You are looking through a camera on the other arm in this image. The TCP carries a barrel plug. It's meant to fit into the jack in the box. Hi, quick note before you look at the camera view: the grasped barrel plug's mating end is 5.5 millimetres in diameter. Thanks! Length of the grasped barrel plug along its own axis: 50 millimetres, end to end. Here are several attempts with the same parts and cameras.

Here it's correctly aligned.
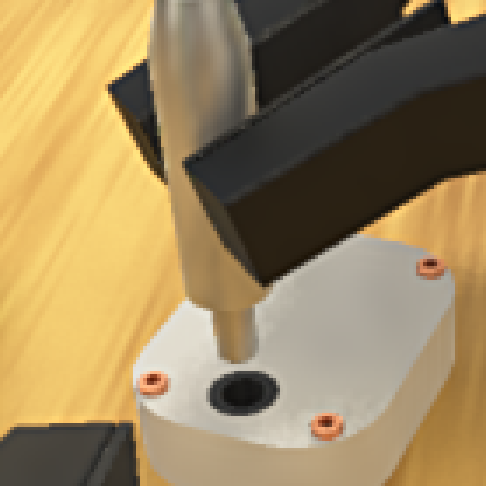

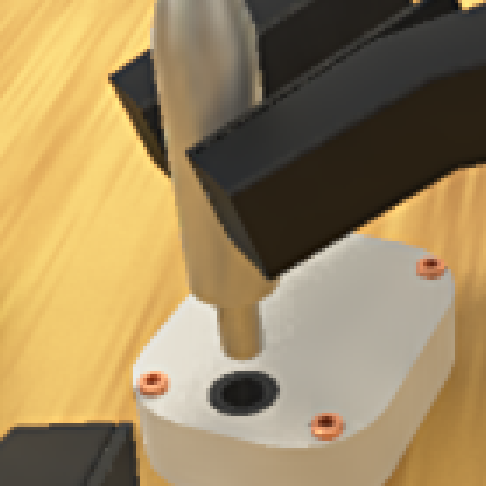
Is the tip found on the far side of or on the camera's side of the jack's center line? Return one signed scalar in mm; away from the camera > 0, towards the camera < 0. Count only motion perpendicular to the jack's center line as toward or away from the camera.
-3.3
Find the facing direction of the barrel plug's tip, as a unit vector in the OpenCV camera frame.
[0.05, 0.76, 0.65]

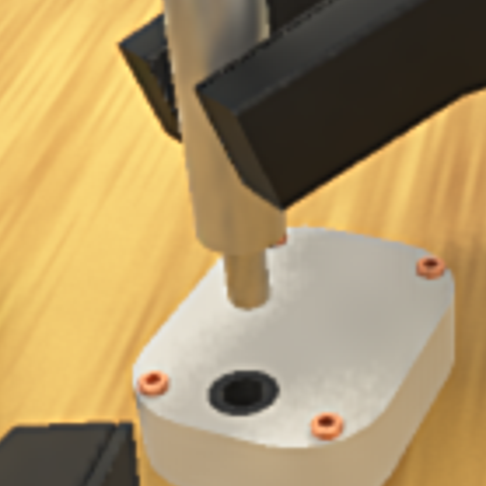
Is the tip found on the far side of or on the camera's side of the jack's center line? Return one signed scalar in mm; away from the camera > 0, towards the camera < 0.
+2.4
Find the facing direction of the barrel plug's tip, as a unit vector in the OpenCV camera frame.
[0.05, 0.75, 0.66]

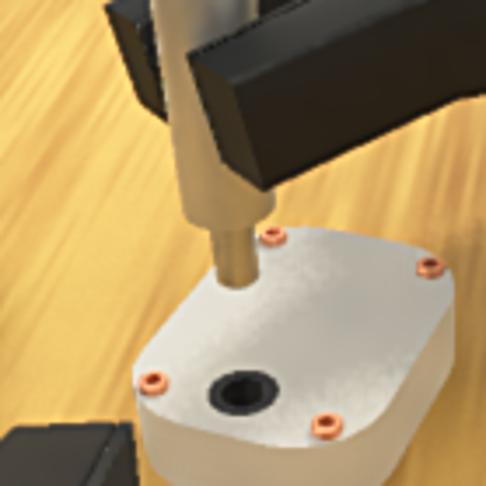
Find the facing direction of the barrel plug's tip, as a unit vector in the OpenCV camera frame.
[0.05, 0.75, 0.66]

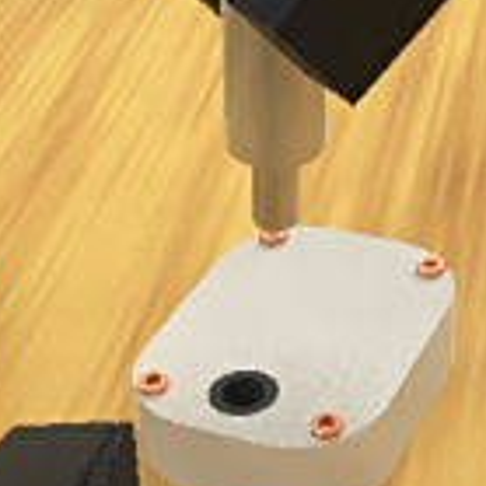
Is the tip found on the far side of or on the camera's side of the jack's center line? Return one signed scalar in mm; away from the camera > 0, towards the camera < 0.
-1.8
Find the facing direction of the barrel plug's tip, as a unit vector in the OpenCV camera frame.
[-0.03, 0.74, 0.67]

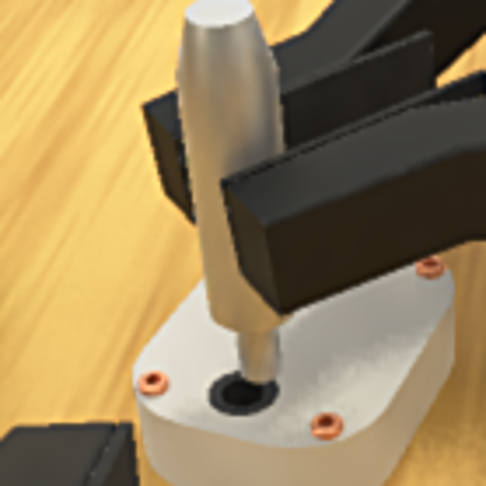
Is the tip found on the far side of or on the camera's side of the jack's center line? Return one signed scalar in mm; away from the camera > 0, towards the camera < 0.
-1.3
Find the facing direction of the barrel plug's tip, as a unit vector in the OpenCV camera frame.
[0.05, 0.75, 0.66]

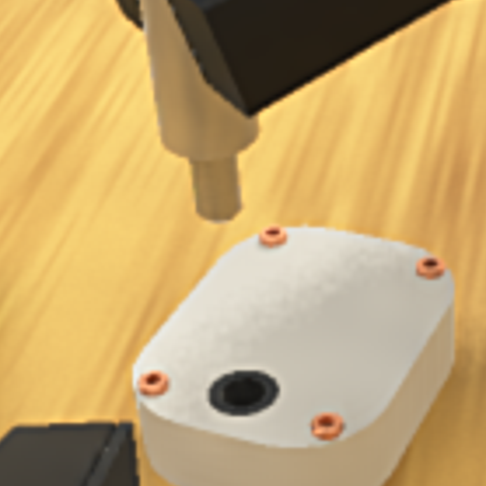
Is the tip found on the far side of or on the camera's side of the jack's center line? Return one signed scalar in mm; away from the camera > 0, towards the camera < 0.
-1.7
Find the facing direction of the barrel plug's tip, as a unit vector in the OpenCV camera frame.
[0.04, 0.73, 0.69]

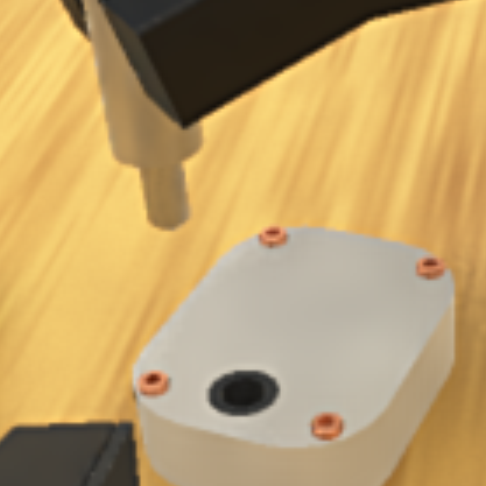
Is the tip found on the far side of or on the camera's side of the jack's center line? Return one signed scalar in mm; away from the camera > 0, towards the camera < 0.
+8.5
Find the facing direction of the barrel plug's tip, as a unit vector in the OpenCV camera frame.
[0.06, 0.76, 0.65]
